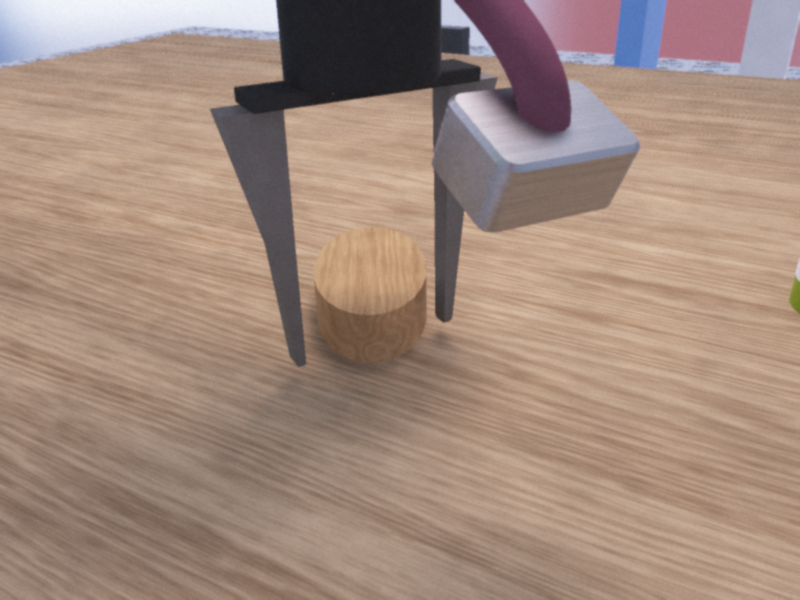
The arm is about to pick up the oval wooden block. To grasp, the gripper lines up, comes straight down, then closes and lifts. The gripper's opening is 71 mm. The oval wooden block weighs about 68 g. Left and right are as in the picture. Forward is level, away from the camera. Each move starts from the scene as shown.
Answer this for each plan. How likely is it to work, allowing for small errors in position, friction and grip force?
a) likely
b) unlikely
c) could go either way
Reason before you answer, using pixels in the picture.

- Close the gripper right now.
Open fingertips: (303, 361) and (439, 319)
Their height above the table: 8 mm
Way in: clear.
The fingers overlap it by 17 mm from their tips.
They meet a corner or a slope.
That's too steep for friction to hold.
Answer: b

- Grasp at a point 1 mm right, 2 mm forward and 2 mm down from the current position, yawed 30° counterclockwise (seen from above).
Open fingertips: (331, 379) and (414, 309)
Their height above the table: 6 mm
Way in: a finger hits the oval wooden block at (412, 270).
Answer: b

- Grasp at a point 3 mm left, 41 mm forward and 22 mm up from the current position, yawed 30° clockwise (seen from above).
Open fingertips: (297, 260) and (439, 258)
Their height above the table: 30 mm
Way in: clear.
Between the pads: nothing. They close 5 mm short of it.
Answer: b

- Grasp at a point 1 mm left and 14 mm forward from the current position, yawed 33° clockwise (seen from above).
Open fingertips: (300, 322) and (447, 325)
Their height above the table: 8 mm
Way in: clear.
The fingers overlap it by 17 mm from their tips.
Width at the pads: 49 mm
Once gripped, the pads press on it about 20° from head-on.
Weight: about 68 g
Center of mass: (371, 288), 29 mm horizontally from the middle of where it's gripped
The pads can hold that.
Answer: a

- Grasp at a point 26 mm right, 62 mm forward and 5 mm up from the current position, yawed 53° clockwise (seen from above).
Open fingertips: (367, 258) and (489, 280)
Their height above the table: 14 mm
Way in: a finger hits the oval wooden block at (357, 241).
Answer: b
